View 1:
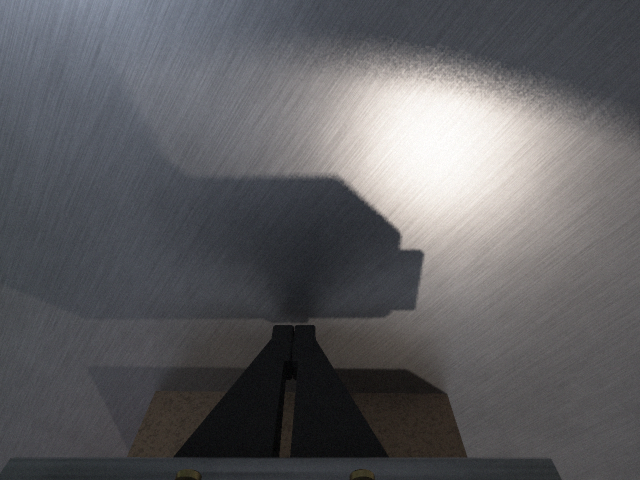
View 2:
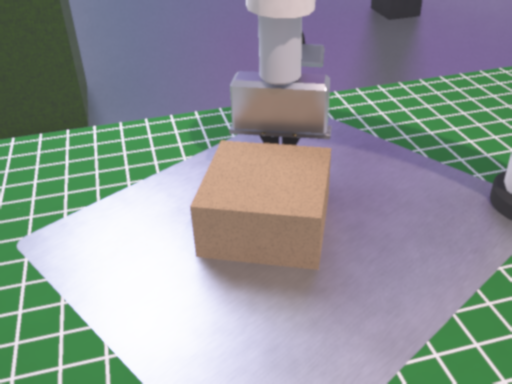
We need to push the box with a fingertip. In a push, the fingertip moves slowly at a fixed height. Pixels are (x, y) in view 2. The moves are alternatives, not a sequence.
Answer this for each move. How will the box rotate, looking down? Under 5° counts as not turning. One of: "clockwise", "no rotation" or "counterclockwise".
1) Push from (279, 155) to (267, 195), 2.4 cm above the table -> no rotation
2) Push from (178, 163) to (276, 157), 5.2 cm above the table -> clockwise
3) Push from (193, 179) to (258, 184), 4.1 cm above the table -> clockwise
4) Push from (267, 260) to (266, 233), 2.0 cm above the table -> no rotation
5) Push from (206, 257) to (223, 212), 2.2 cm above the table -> clockwise
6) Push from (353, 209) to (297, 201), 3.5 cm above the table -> no rotation
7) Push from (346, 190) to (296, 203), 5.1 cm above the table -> clockwise
